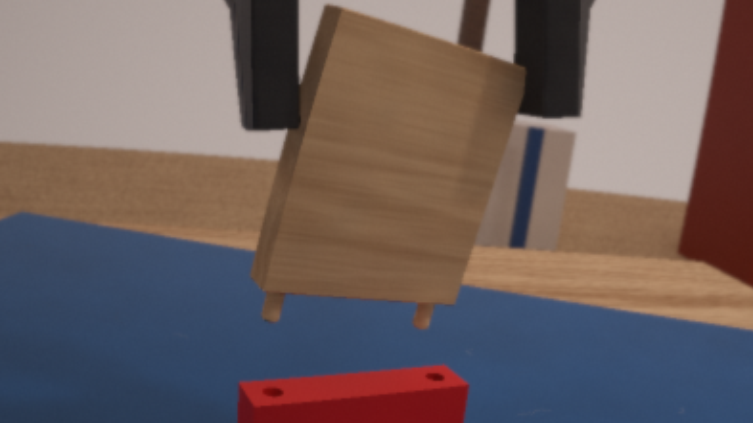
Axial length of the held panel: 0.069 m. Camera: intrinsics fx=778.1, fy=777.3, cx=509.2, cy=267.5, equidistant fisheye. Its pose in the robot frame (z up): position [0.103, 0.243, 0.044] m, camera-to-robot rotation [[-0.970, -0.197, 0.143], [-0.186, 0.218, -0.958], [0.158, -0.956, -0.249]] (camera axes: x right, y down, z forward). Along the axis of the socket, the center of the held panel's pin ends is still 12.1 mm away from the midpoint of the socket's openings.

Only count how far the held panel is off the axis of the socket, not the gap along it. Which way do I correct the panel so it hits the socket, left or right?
right
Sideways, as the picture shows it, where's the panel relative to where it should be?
Too far left
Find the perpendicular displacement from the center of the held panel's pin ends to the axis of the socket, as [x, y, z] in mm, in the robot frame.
[-5.6, 5.5, 0.0]
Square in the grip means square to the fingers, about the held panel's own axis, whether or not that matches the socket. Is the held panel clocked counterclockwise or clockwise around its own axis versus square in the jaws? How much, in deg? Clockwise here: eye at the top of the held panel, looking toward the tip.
Counterclockwise, 14 degrees
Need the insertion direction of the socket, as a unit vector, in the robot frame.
[0.00, 0.00, -1.00]
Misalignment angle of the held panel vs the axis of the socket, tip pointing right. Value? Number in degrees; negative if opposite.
-9
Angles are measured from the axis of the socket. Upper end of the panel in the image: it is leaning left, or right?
right
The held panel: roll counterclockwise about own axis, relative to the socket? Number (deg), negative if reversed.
5
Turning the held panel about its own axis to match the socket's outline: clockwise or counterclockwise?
Clockwise
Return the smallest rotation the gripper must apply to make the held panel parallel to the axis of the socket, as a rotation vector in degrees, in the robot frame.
[-3, 9, 0]
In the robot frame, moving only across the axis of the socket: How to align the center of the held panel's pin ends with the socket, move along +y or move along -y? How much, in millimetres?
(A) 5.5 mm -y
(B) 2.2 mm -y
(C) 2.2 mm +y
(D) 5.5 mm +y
D
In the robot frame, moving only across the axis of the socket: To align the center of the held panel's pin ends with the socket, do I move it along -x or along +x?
-x
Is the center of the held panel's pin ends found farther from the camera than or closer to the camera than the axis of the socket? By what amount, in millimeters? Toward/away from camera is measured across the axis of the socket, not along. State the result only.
Farther, 7.0 mm
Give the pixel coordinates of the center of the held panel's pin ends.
(348, 323)
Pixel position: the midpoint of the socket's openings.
(357, 384)
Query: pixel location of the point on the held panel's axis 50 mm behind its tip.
(409, 118)
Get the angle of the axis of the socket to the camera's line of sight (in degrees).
66 degrees
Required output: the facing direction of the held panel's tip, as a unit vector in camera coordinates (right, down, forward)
[-0.31, 0.92, 0.22]
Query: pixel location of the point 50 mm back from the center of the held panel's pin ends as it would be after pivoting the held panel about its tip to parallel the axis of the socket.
(374, 110)
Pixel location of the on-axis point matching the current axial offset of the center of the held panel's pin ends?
(362, 336)
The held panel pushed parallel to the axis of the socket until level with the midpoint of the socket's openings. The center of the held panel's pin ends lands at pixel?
(344, 370)
